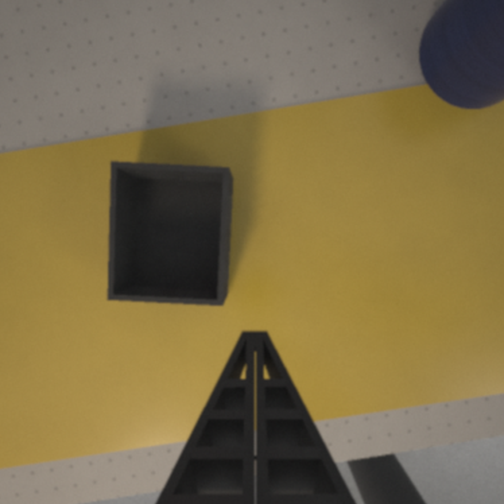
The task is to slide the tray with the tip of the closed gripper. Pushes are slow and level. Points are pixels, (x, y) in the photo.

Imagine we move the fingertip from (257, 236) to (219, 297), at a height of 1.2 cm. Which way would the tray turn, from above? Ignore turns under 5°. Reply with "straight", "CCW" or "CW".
CW
